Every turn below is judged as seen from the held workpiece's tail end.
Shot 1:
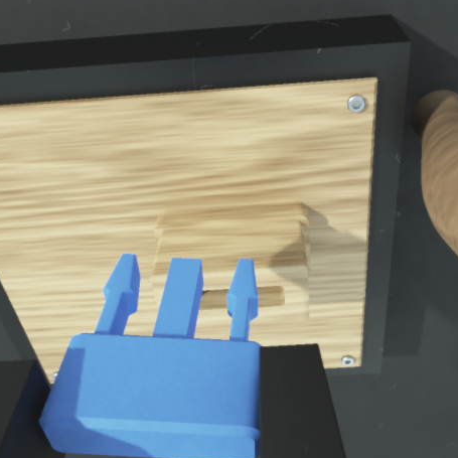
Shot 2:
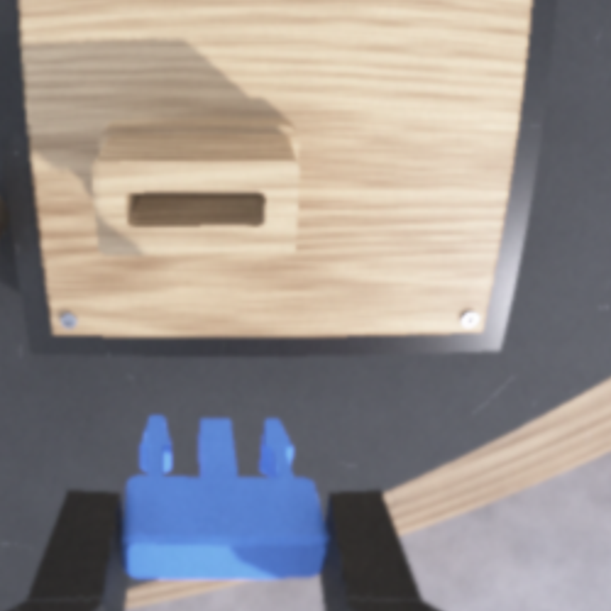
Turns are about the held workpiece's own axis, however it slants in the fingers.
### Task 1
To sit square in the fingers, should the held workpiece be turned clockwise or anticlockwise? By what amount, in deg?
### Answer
Anticlockwise, 5°
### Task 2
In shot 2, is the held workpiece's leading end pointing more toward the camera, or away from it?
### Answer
Away
